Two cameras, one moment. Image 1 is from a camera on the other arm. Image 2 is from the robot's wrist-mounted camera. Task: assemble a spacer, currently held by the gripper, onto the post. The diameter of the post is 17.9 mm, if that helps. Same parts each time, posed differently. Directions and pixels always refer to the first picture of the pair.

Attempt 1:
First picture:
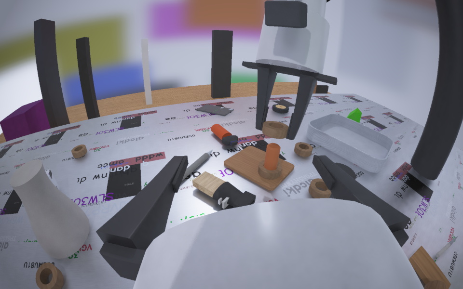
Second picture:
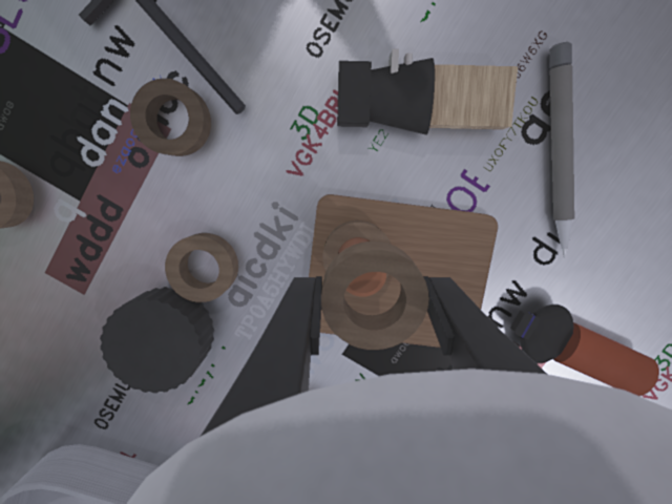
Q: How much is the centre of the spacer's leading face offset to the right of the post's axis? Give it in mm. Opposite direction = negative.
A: -1.4
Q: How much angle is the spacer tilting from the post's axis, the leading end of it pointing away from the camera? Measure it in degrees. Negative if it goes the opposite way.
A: -4
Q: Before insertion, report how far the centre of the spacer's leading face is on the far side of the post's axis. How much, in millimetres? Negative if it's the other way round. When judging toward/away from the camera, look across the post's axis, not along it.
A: 1.0
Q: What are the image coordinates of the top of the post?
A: [273, 145]

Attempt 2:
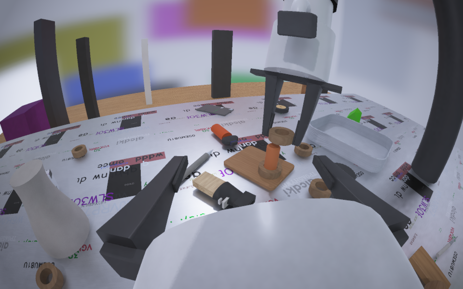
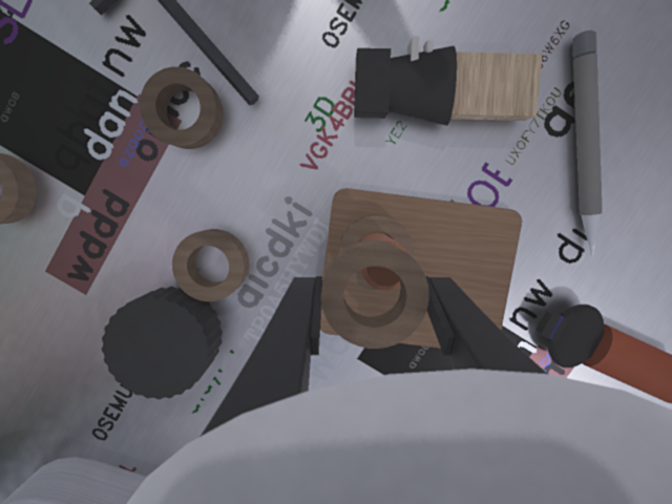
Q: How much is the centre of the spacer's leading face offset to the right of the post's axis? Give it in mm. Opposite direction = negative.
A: 7.3
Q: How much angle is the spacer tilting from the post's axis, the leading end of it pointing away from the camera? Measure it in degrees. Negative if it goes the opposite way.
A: 0
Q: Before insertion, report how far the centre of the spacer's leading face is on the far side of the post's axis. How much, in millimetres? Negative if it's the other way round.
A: 3.9
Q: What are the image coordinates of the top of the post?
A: [273, 145]

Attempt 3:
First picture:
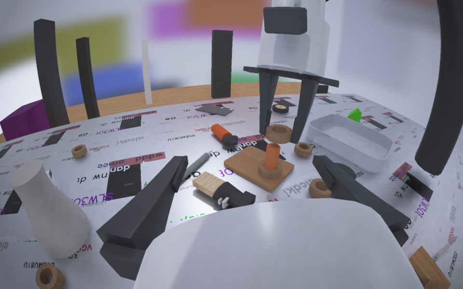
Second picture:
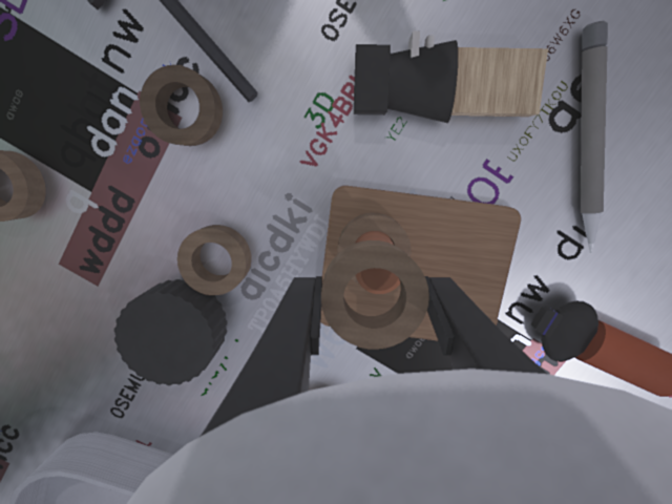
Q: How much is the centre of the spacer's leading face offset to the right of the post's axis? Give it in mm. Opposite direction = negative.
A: 4.2
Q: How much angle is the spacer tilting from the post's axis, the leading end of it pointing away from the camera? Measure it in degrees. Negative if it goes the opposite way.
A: 2
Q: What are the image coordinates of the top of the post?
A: [273, 145]

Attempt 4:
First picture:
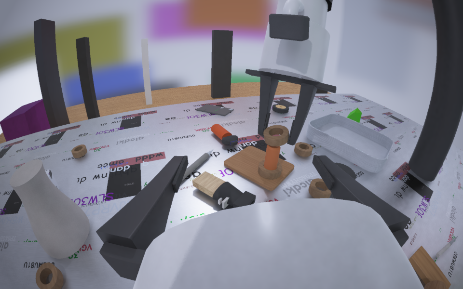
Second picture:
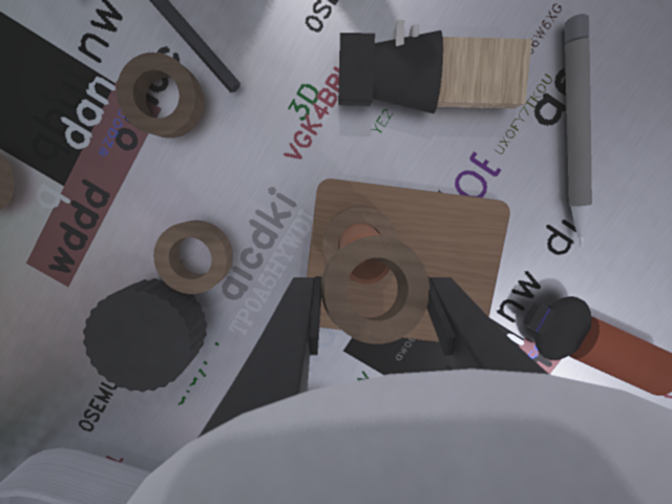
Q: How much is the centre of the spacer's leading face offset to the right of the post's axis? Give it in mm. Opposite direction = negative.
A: 2.1
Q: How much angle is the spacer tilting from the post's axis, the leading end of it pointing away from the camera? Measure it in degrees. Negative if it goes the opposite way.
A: 11
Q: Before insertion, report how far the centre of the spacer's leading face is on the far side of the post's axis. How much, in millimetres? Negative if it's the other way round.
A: 8.0
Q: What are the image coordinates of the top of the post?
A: [273, 145]

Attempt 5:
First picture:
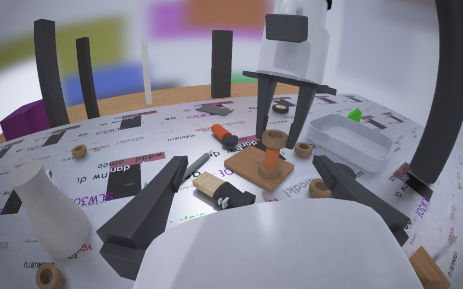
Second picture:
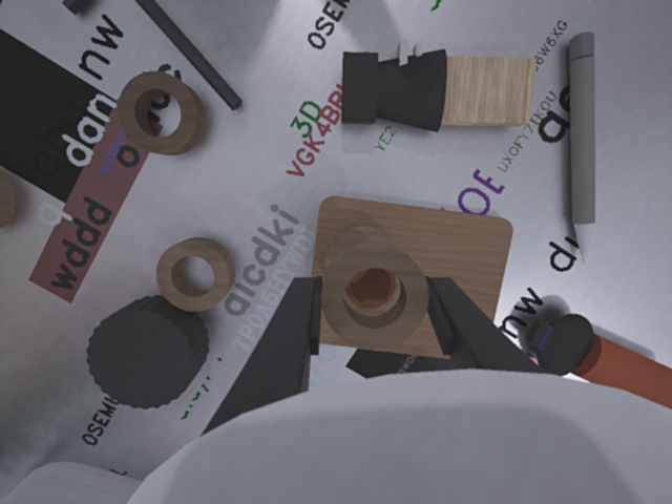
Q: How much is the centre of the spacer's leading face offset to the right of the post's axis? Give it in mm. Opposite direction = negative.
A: 0.0
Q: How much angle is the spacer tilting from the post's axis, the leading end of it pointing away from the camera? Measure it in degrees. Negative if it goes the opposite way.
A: 0
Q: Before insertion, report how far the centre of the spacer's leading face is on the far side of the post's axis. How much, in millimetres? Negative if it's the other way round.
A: 0.0
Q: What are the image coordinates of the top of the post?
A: [273, 145]

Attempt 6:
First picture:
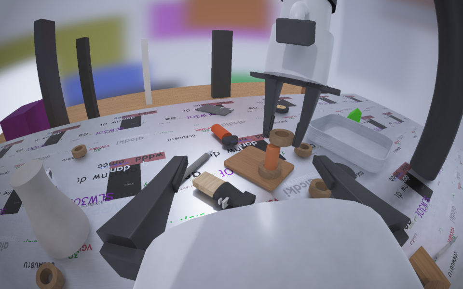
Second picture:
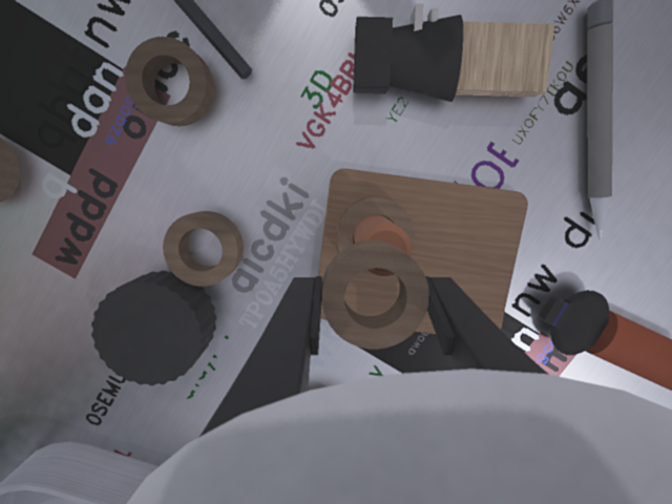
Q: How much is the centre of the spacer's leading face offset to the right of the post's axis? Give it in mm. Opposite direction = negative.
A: 8.2
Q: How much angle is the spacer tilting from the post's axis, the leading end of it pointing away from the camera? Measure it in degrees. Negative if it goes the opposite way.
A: -1
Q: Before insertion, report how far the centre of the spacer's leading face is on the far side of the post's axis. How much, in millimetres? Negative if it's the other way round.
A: 9.9
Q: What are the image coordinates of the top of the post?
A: [273, 145]
